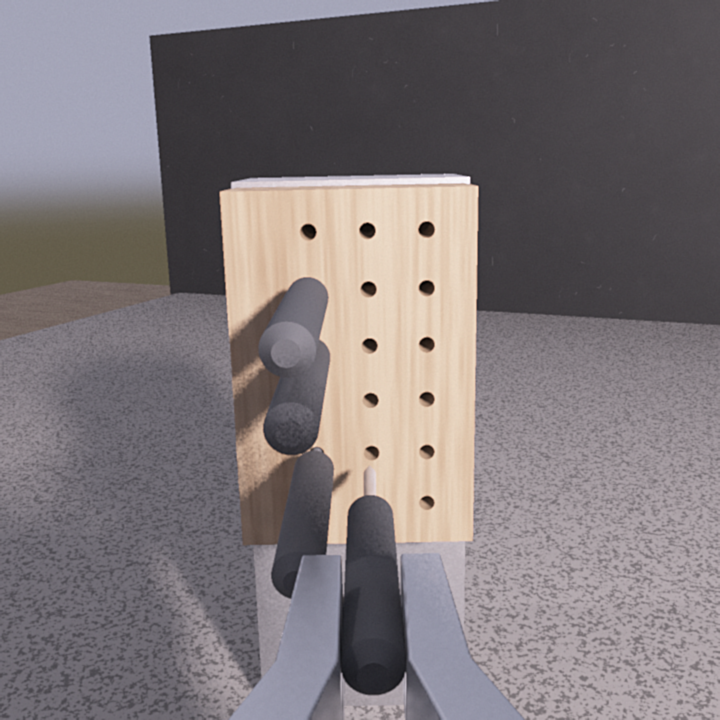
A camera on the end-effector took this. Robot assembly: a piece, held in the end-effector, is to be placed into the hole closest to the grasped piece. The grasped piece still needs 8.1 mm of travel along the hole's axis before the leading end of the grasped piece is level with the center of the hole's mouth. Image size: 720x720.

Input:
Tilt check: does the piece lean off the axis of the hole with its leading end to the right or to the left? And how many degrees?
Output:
0°
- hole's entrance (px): (371, 453)
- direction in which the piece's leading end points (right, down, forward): [0.00, -0.25, 0.97]

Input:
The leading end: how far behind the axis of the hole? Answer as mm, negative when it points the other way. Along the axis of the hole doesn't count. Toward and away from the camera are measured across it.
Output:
-0.3
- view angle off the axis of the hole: 21°
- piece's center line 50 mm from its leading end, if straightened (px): (372, 603)
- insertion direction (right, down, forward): [0.00, -0.25, 0.97]
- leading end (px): (369, 466)
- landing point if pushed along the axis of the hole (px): (369, 451)
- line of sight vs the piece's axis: 22°
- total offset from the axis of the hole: 0.6 mm
